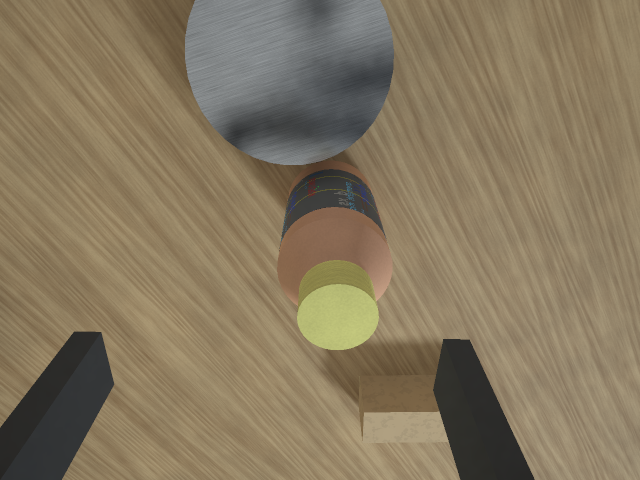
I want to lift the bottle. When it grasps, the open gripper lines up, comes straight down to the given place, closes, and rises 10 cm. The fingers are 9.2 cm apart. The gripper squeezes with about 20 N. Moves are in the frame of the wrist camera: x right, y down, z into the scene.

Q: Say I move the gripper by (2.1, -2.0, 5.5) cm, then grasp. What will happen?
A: It's held firmly, and lifts cleanly.
